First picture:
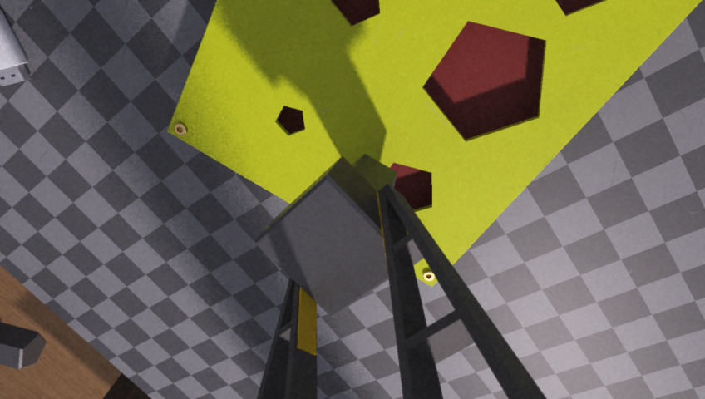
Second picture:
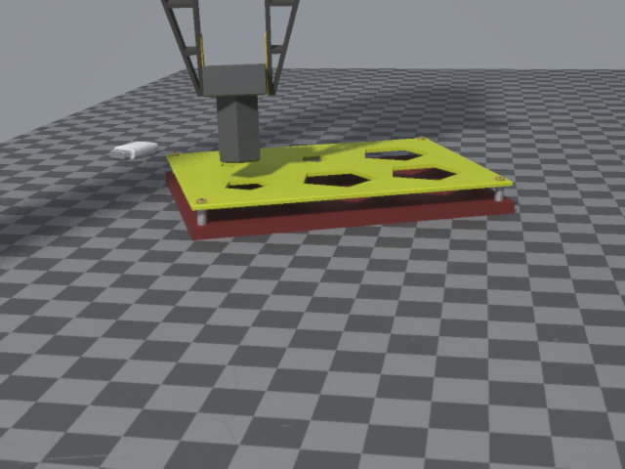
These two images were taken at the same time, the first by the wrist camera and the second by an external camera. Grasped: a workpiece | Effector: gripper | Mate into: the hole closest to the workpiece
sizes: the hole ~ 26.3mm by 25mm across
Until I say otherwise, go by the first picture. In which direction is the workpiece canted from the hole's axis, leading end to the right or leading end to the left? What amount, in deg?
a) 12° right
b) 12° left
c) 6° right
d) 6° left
c
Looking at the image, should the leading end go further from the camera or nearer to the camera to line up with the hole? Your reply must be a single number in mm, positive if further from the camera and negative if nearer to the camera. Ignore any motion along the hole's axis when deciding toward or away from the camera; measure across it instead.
6
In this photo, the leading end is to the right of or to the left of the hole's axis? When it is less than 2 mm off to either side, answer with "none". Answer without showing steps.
left
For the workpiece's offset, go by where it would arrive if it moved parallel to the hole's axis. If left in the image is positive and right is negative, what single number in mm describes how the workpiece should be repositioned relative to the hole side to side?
-15 mm
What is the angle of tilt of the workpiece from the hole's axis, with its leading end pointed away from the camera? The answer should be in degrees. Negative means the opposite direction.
3
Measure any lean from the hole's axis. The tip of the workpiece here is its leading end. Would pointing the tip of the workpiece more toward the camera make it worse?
No
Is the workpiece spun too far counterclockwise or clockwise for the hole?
Clockwise
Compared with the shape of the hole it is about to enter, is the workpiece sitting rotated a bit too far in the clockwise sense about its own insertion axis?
Yes
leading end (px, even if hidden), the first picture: [370, 181]
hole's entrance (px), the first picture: [405, 190]
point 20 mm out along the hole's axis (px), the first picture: [402, 214]
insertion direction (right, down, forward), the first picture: [0.17, -0.47, 0.87]
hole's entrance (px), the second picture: [246, 184]
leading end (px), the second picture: [240, 161]
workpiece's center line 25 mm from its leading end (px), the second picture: [238, 118]
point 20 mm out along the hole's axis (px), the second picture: [245, 150]
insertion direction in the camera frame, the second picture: [0.02, 0.96, 0.28]
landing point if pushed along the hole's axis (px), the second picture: [241, 178]
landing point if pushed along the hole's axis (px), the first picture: [373, 171]
